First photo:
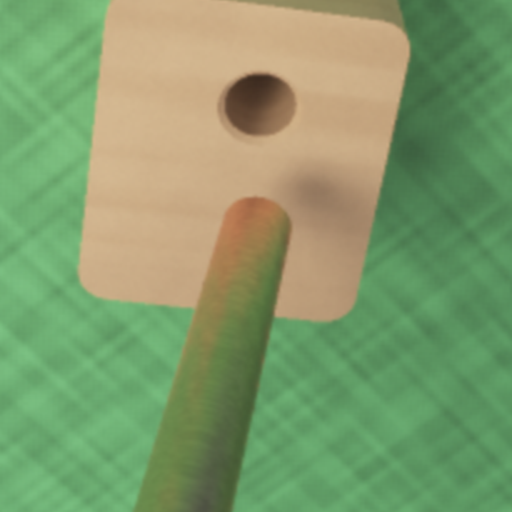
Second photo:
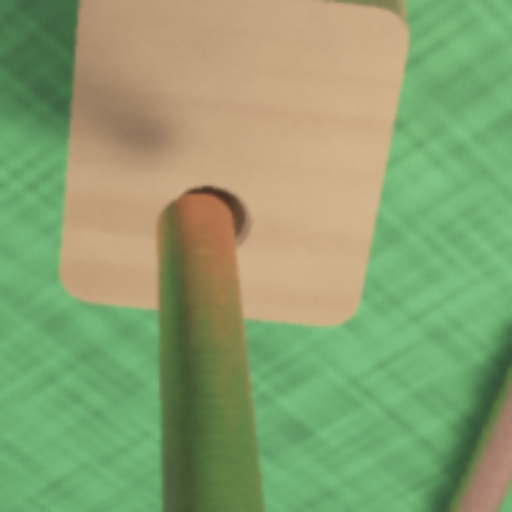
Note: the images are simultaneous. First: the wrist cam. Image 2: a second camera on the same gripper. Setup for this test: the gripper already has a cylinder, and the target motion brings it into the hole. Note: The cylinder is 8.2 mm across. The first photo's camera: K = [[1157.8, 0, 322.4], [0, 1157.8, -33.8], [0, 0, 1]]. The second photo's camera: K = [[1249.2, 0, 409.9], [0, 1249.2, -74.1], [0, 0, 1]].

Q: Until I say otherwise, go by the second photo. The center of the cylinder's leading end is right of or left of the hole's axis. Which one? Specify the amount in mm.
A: Left, 1.4 mm
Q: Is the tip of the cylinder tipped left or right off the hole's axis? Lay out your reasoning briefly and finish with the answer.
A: Tip at (194, 220)
30 mm back along its center line: (207, 425)
If it were straight, that would be at (155, 432)
The difference has a component of 50.2 px right
At about 11.58 px/mm, that's 50.2 / 11.58 = 4.3 mm
Its back end leans asin(4.3 / 30) = 8° that way, so its tip points left
=> Left
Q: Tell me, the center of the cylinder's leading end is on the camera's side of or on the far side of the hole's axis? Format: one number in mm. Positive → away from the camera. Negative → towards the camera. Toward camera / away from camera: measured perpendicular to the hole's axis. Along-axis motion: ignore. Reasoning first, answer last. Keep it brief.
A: The second photo: tip at (194, 220), hole at (207, 221)
The first photo: tip at (258, 221), hole at (260, 108)
Let g be the gap along the axis, d the offset away from the second photo's camera, and s the offset to the right in the second photo
s ≈ -1.4 mm
In the second photo it looks 0.1 mm out along the axis: 0.6 g + 0.8 d + 0.01 s = 0.1
In the first photo it looks 13.2 mm out along the axis: 0.5 g - 0.85 d - 0.16 s = 13.2
Solving: g = 11.5 mm, d = -8.5 mm
=> -8.5
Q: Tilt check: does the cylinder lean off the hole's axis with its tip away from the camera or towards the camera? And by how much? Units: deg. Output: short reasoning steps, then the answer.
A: If it were straight, the cylinder would be seen about 37° from end-on
It's seen about 36° from end-on
Its back end leans 37 - 36 = 1° towards the camera, so its tip points away from the camera
=> Away, 1 degree
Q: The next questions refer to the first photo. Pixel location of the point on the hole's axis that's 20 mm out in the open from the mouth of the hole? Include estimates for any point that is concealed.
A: (259, 201)
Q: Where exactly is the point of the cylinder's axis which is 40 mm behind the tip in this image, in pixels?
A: (186, 498)
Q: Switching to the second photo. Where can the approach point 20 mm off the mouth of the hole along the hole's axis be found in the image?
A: (187, 338)
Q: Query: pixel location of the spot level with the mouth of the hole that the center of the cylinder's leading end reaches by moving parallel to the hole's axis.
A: (205, 160)
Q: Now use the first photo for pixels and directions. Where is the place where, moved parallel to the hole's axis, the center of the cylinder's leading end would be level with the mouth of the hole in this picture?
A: (258, 168)
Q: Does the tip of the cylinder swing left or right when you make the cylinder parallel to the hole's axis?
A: Left
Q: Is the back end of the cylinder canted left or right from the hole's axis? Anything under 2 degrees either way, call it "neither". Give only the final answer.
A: Left
